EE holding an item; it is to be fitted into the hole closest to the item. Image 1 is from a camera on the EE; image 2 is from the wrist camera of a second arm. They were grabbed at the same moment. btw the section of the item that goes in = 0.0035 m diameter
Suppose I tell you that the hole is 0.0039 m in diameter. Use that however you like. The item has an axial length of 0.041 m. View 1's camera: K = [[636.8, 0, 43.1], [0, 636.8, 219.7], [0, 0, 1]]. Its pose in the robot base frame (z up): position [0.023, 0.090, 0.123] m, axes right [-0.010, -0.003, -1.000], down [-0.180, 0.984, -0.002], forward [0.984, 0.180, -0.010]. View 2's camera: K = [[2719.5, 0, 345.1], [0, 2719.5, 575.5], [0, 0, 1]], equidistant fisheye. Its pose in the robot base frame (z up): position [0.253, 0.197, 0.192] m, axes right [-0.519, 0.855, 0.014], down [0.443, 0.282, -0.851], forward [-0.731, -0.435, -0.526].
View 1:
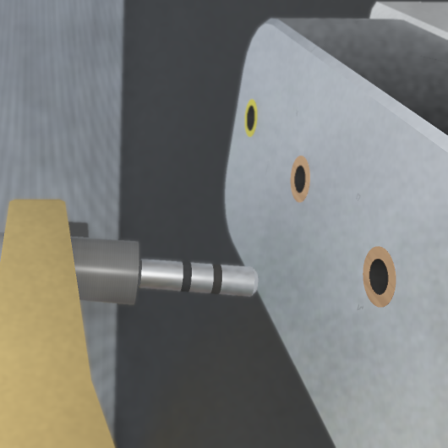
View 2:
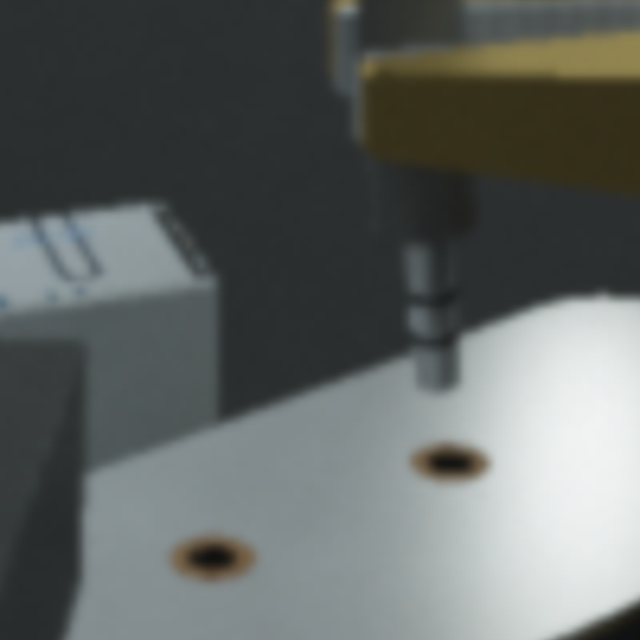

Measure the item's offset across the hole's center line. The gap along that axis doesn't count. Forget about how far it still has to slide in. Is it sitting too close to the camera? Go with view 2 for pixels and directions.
Yes
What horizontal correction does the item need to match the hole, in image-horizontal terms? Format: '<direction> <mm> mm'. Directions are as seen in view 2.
right 1.1 mm
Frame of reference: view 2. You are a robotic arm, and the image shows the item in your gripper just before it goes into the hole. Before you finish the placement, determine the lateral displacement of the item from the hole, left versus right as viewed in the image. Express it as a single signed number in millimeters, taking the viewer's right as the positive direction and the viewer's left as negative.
-1.1 mm
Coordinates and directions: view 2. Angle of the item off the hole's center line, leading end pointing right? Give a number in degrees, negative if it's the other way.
5
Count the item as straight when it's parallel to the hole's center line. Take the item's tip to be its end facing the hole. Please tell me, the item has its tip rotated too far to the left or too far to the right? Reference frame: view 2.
Too far to the right.
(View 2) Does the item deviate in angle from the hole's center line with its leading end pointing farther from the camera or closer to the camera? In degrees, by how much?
4° farther
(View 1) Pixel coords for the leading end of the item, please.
[255, 282]
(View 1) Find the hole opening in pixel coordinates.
[378, 276]
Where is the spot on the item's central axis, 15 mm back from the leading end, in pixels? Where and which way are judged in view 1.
[127, 272]
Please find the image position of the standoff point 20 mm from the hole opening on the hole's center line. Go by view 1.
[191, 276]
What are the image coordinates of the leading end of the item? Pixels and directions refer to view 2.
[439, 386]
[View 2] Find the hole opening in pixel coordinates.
[450, 463]
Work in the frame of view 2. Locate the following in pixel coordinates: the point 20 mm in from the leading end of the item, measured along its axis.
[421, 146]
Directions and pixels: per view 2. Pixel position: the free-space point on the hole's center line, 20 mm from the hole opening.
[458, 232]
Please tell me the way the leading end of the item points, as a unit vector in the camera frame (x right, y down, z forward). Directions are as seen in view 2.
[0.08, 0.82, 0.57]
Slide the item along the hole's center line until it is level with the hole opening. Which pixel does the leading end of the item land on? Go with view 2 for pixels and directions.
[435, 510]
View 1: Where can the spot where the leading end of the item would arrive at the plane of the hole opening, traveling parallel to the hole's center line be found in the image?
[345, 282]
